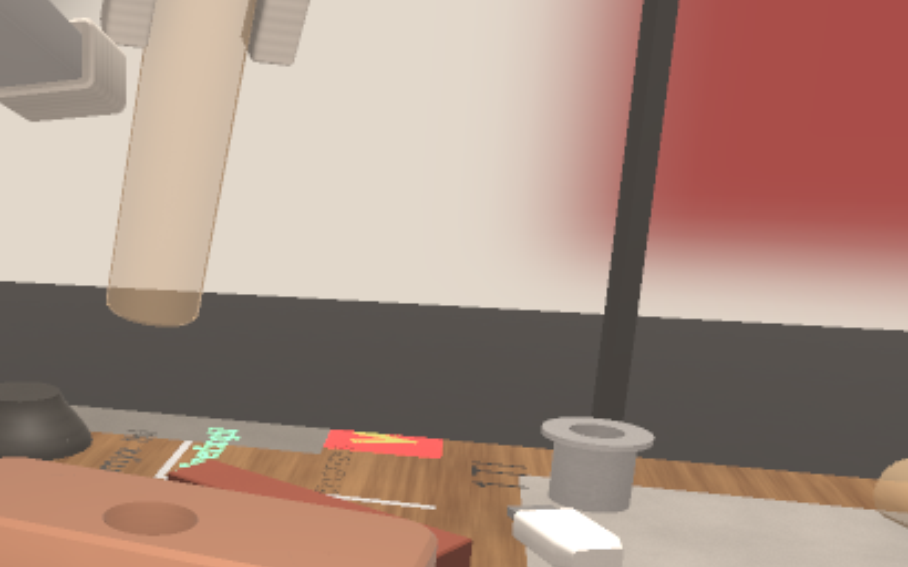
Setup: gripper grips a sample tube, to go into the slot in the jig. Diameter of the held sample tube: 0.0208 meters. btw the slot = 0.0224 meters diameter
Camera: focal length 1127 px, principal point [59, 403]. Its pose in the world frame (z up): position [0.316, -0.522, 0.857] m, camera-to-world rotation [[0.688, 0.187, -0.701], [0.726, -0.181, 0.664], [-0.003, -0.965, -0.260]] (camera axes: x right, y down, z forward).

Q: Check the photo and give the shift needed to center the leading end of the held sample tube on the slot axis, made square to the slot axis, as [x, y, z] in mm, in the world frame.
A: [0.1, 1.0, 0.0]
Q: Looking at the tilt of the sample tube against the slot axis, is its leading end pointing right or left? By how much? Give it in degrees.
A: 7.9° left
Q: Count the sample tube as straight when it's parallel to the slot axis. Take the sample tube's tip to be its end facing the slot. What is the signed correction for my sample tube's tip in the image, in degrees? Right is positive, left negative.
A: 7.9°
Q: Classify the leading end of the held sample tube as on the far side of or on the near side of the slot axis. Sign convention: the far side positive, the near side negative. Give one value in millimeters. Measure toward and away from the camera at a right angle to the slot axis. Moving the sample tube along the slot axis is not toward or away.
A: -0.7
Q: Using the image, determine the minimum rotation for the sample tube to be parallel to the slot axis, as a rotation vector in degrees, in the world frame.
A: [-1, -12, 0]
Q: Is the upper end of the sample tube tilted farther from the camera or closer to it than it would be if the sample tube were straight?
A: closer
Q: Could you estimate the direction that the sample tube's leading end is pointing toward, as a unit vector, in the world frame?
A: [-0.21, 0.02, -0.98]
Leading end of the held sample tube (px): [151, 311]
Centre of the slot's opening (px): [150, 517]
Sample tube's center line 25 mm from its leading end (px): [169, 201]
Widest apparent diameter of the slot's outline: 96 px
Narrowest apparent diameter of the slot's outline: 34 px
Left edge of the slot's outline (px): [102, 516]
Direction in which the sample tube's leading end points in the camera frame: [-0.12, 0.90, 0.41]
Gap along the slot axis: 49.3 mm
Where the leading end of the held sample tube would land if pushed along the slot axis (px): [147, 518]
